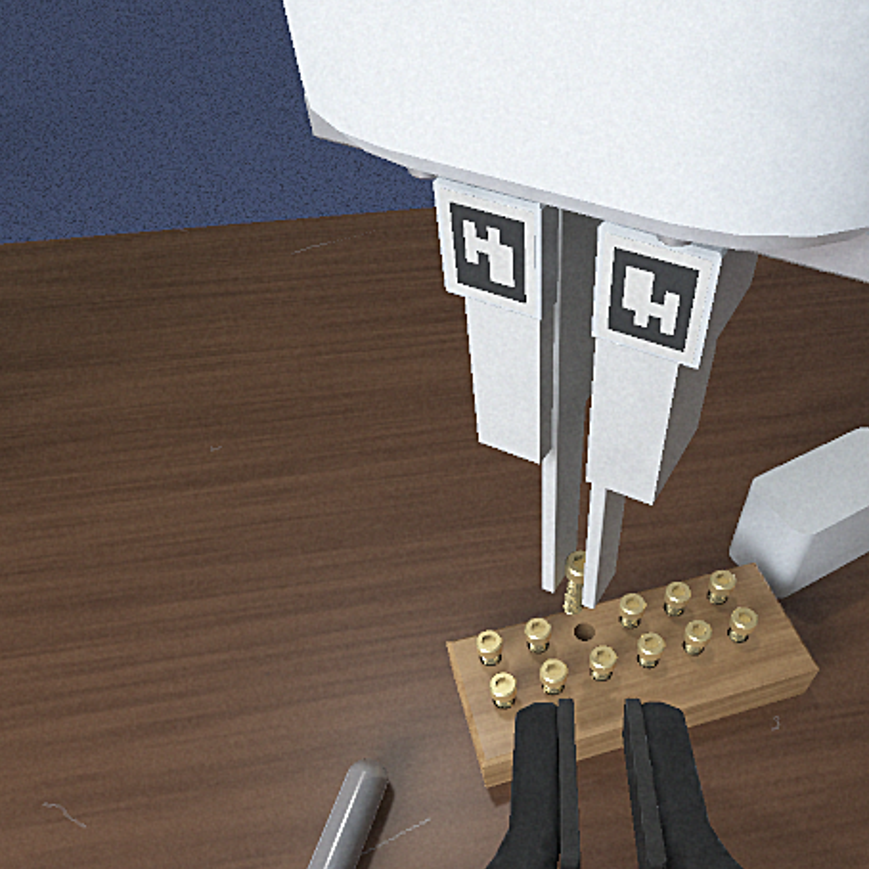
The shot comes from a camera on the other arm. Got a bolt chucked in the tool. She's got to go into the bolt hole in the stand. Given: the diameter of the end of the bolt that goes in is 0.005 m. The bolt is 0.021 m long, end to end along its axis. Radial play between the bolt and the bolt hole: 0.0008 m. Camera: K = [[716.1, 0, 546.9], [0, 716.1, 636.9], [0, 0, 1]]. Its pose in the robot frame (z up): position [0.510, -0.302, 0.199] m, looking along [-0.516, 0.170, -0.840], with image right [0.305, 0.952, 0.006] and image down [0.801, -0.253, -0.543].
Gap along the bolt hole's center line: 25.9 mm

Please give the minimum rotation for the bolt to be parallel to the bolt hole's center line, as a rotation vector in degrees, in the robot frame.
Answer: [2, -5, 0]

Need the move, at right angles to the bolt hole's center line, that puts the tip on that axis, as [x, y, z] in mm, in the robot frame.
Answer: [-7.4, 7.3, 0.0]

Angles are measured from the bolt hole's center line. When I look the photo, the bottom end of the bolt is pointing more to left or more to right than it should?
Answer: left

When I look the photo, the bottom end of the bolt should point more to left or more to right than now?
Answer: right

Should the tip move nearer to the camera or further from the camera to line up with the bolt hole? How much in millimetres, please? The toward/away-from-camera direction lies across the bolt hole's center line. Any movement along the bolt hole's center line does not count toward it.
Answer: Further, 9.7 mm

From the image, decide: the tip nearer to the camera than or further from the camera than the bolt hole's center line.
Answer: Nearer
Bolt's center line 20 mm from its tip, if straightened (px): (575, 560)

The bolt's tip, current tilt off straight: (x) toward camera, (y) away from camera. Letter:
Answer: y

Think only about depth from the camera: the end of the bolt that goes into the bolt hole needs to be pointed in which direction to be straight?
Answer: Toward the camera

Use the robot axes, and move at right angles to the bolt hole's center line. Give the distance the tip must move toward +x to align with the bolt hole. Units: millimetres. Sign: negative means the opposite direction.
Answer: -7.4
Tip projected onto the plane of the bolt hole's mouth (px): (569, 657)
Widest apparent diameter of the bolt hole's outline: 22 px
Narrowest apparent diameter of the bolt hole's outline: 18 px
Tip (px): (572, 607)
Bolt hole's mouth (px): (584, 631)
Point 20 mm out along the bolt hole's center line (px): (588, 592)
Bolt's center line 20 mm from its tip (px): (581, 564)
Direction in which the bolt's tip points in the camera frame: [-0.07, 0.48, 0.87]
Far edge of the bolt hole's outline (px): (585, 623)
